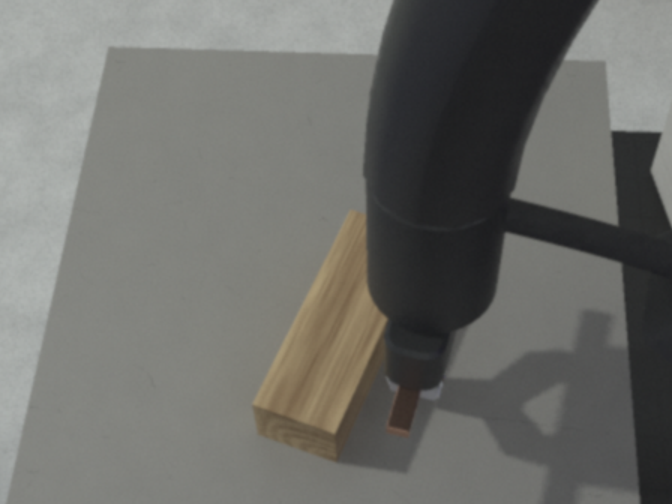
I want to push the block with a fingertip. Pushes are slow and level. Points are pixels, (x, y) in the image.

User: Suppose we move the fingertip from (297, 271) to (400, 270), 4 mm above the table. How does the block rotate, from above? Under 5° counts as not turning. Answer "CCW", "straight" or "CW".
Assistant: CW
